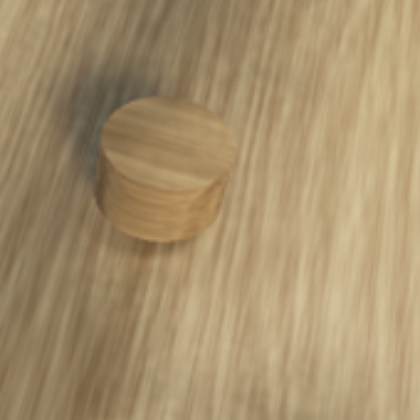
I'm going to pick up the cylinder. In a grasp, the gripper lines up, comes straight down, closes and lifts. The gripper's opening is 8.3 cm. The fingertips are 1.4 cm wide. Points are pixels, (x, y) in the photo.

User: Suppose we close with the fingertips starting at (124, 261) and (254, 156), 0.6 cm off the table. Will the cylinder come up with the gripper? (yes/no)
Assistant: yes
